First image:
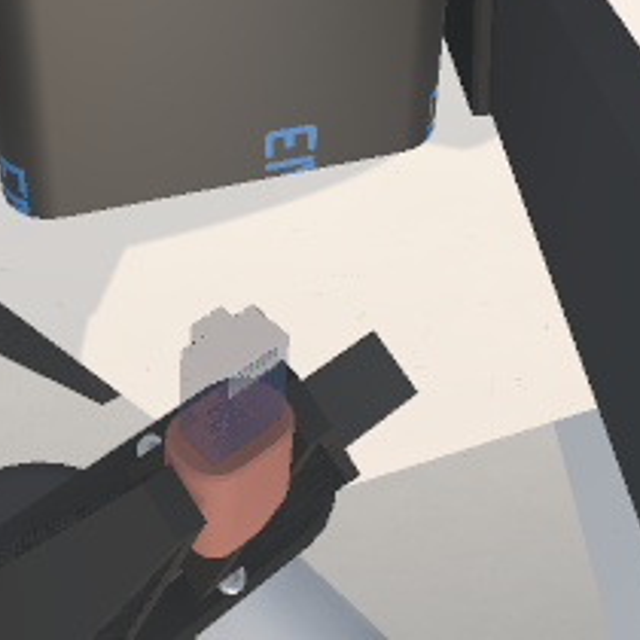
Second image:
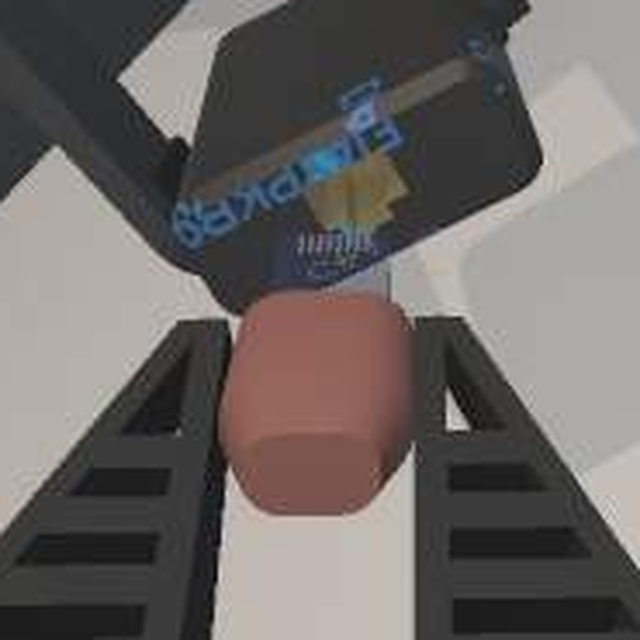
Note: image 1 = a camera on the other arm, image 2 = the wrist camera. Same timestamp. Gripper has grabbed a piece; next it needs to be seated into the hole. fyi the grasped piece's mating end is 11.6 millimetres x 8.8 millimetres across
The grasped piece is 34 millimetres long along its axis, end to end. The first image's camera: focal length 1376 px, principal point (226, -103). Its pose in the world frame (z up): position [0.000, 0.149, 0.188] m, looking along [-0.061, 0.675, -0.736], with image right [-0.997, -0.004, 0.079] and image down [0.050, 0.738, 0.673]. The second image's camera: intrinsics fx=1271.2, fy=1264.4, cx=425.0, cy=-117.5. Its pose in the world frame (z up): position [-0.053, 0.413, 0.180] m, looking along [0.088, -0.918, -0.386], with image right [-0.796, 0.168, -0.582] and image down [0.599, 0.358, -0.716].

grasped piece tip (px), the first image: (235, 342)
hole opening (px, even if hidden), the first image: (215, 141)
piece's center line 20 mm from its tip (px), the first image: (228, 451)
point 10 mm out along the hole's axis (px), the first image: (216, 205)
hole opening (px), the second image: (354, 191)
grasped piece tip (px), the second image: (336, 260)
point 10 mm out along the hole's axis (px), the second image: (355, 229)
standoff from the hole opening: 27.0 mm
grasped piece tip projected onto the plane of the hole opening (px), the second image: (336, 151)
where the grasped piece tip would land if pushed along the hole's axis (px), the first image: (234, 177)

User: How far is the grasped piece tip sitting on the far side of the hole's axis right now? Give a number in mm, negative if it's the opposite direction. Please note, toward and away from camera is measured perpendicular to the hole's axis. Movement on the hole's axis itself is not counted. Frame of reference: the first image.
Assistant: -5.8

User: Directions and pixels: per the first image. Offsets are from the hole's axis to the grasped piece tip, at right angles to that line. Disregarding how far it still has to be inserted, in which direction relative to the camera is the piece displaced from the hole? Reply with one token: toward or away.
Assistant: toward

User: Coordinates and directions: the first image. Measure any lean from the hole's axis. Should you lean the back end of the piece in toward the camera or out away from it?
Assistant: away

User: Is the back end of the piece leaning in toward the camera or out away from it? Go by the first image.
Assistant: toward

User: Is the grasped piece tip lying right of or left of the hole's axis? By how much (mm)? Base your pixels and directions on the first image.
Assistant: 2.0 mm right

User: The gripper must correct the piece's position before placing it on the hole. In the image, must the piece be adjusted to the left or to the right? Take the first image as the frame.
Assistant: To the left

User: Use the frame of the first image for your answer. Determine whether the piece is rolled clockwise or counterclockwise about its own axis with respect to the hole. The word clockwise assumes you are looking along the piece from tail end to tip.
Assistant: clockwise

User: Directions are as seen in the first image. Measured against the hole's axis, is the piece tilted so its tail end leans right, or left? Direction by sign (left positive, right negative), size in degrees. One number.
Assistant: 3

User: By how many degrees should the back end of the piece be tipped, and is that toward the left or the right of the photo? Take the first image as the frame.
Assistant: 3°, toward the right.

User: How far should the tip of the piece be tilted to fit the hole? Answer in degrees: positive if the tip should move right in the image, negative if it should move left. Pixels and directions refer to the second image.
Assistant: -4°
